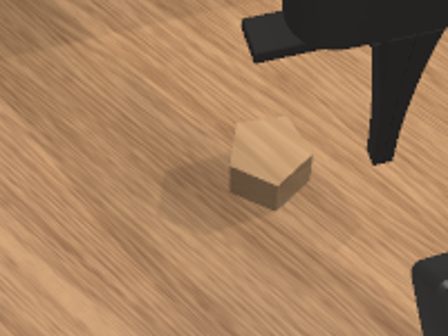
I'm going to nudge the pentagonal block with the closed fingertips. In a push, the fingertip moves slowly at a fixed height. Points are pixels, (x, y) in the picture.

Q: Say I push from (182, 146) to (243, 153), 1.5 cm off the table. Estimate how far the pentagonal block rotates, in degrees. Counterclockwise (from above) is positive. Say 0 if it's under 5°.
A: 0
